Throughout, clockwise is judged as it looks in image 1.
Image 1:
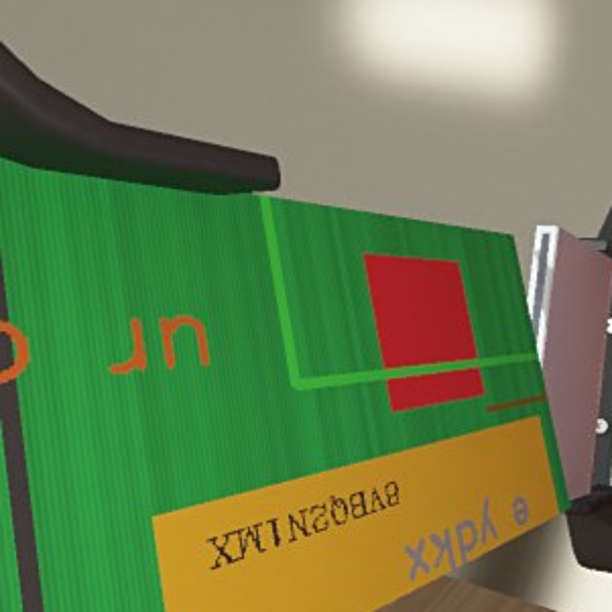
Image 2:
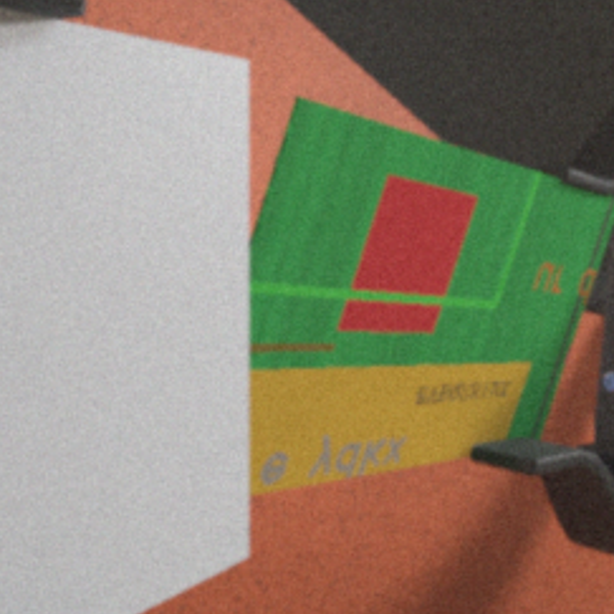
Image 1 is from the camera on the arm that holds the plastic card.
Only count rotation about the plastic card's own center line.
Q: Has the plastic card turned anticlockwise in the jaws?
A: Yes

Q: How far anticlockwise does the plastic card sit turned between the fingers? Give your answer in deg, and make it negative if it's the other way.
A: +15
